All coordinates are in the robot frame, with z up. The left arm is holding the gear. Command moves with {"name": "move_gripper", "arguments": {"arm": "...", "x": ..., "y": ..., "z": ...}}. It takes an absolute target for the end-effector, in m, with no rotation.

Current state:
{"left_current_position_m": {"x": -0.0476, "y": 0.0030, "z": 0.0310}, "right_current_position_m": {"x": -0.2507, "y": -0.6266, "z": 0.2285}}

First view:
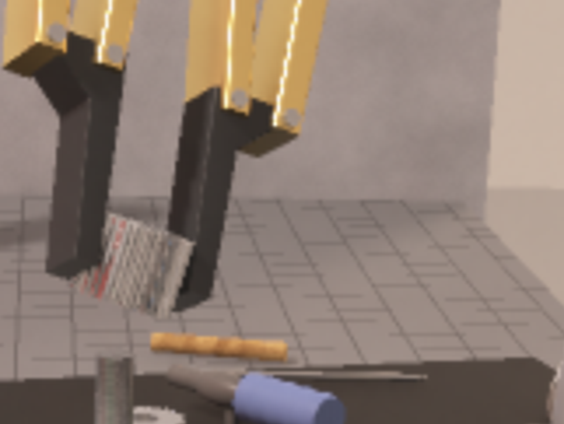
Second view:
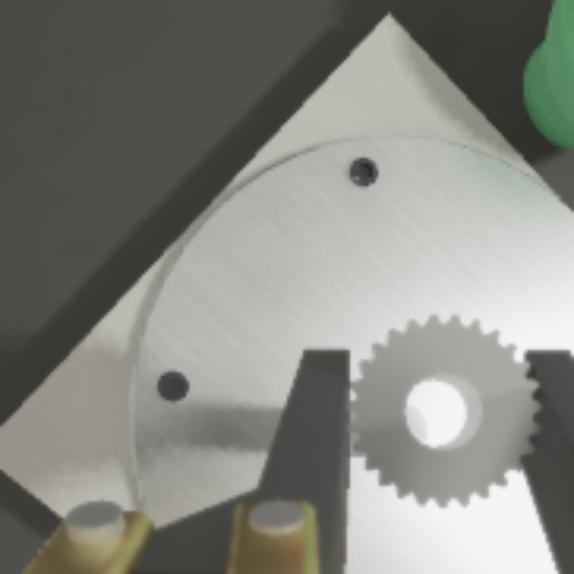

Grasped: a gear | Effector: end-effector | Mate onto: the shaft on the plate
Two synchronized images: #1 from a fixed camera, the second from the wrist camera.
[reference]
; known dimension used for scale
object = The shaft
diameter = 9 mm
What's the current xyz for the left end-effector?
{"x": -0.0476, "y": 0.0030, "z": 0.0310}

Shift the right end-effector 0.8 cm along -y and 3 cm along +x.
{"name": "move_gripper", "arguments": {"arm": "right", "x": -0.2207, "y": -0.6346, "z": 0.2285}}
